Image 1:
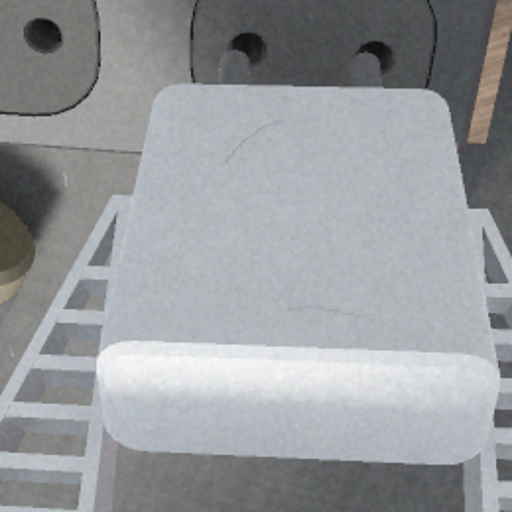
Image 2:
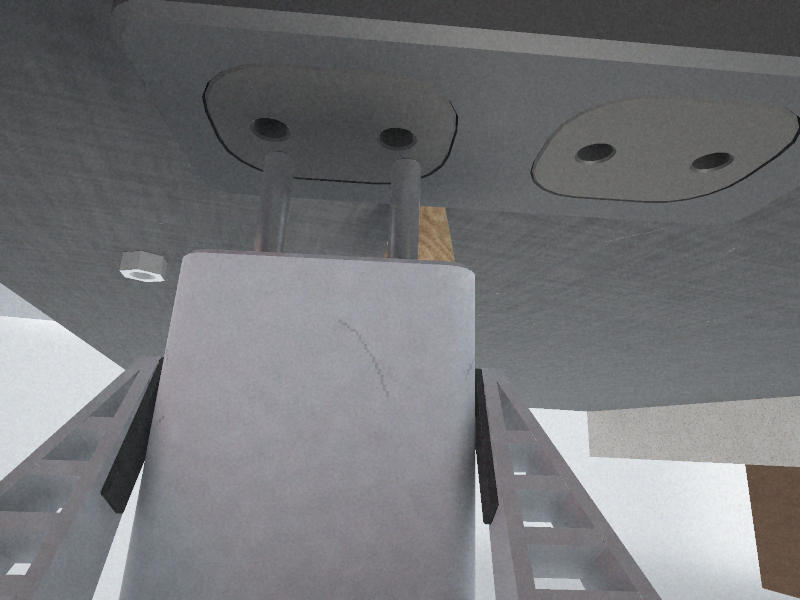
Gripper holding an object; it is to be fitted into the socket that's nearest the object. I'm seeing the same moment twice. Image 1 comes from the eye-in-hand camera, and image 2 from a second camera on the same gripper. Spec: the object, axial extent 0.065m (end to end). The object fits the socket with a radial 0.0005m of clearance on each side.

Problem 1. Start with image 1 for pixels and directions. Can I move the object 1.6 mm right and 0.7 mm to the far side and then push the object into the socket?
No. Swing the object's tail end 2° to the near side, pivoting on its tip. Roll it 3° clockwise, as seen from its tail end. Then make that move, and push it straight in.
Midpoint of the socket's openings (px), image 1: (310, 54)
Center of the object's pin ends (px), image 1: (299, 62)
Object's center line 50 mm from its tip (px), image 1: (295, 300)
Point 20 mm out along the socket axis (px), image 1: (309, 124)
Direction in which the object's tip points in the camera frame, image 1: [0.07, -0.62, 0.78]
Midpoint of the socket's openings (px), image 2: (334, 135)
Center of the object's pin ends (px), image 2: (343, 160)
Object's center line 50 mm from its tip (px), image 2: (311, 519)
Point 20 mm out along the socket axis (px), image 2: (324, 259)
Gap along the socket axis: 3.9 mm
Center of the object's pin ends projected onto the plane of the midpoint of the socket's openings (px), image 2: (345, 138)
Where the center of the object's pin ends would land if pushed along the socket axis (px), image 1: (300, 50)
